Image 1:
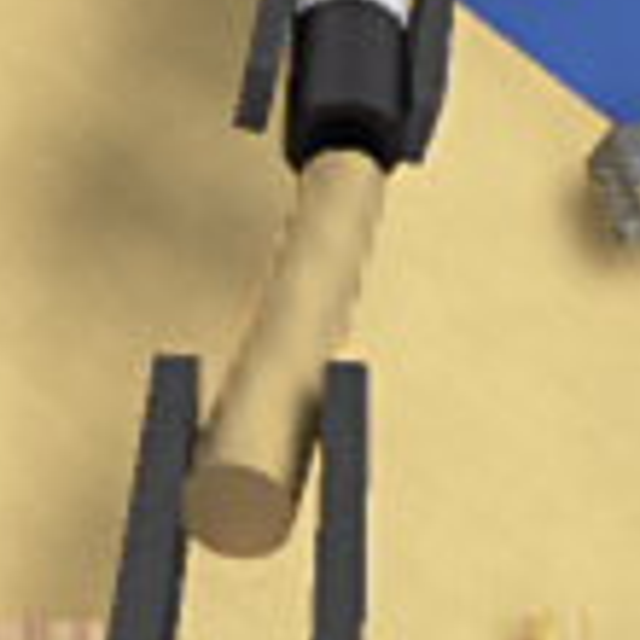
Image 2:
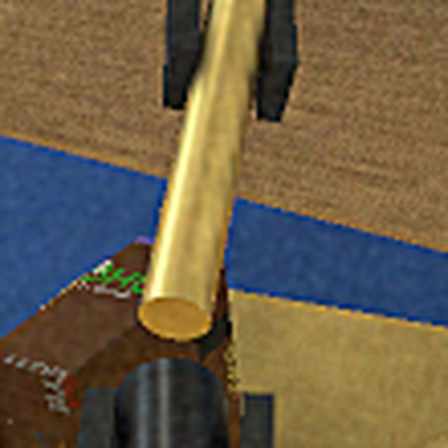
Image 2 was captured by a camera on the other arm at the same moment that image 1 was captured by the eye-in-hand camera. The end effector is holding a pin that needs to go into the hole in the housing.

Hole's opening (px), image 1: [342, 147]
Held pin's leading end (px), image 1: [343, 191]
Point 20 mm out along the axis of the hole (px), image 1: [337, 262]
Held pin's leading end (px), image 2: [174, 318]
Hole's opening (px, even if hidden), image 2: [171, 400]
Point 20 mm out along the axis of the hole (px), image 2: [170, 317]
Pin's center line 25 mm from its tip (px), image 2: [200, 191]
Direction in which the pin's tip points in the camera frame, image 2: [-0.21, 0.87, -0.45]
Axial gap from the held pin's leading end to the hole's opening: 12.9 mm
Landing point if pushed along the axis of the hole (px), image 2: [175, 373]
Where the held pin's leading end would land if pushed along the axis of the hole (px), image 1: [346, 118]
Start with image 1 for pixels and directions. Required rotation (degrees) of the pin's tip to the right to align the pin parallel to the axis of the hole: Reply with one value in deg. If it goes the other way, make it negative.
-7.3
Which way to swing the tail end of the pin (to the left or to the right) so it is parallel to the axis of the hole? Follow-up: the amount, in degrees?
7.3° right
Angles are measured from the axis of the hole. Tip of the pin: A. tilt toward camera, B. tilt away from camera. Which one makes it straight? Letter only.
A
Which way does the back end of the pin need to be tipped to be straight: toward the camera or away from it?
The back end needs to be tipped away from the camera.
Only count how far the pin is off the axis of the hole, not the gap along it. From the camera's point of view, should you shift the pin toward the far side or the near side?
The far side
